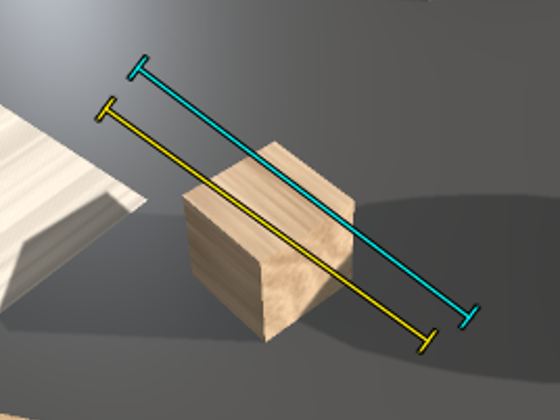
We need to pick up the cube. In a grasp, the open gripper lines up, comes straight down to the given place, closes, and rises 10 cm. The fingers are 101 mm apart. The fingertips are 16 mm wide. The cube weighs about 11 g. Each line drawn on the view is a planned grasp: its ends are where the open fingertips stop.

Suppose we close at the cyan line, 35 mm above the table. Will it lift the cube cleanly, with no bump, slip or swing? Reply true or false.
false
